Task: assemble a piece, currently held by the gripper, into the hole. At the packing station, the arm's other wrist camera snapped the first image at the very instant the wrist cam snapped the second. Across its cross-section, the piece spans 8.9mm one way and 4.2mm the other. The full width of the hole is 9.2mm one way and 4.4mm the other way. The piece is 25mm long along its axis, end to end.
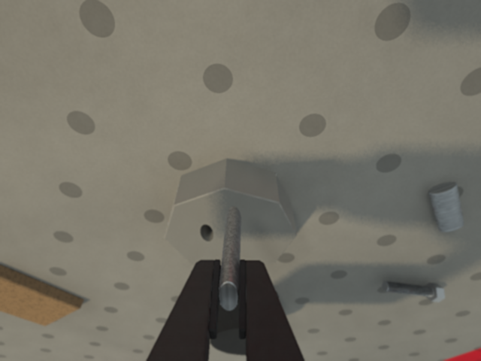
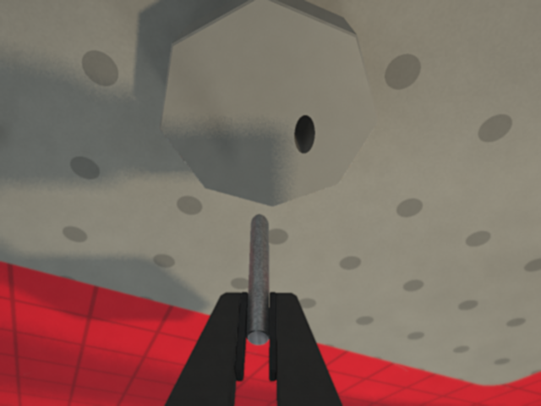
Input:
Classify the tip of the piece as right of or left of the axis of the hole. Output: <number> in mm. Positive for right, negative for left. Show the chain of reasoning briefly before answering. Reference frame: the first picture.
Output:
Tip at x=233, y=219, hole at x=206, y=233
Gap along the axis ≈ 9.2 mm
Pushed straight in, it lands at x=234, y=195
Its miss has a component of 24.3 px right
Scale that way ≈ 3.13 px/mm
Offset = 24.3 / 3.13 = 7.8 mm
Final answer: 7.8
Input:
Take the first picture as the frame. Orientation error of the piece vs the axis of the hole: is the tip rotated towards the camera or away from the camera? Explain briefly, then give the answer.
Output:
If it were straight, the piece would be seen about 49° from end-on
It's seen about 39° from end-on
Its tail end leans 49 - 39 = 10° towards the camera, so its tip points away from the camera
Final answer: Away
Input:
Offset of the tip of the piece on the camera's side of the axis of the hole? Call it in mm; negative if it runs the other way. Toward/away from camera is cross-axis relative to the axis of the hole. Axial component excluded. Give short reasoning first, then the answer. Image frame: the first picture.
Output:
The first picture: tip at x=233, y=219, hole at x=206, y=233
The second picture: tip at x=259, y=225, hole at x=304, y=135
Let g be the gap along the axis, d the offset away from the first picture's camera, and s the offset to the right in the first picture
s ≈ 7.8 mm
In the first picture it looks -4.5 mm out along the axis: 0.79 g + 0.61 d - 0.03 s = -4.5
In the second picture it looks 18.2 mm out along the axis: 0.49 g - 0.83 d - 0.26 s = 18.2
Solving: g = 9.2 mm, d = -18.9 mm
Final answer: 18.9
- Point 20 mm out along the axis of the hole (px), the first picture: x=200, y=288
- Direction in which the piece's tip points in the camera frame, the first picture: [0.02, -0.51, 0.86]
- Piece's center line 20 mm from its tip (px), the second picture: x=258, y=312
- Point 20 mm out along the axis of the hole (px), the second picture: x=313, y=194
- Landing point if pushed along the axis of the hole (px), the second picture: x=261, y=199
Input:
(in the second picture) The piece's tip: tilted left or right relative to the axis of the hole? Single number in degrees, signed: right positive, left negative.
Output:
0
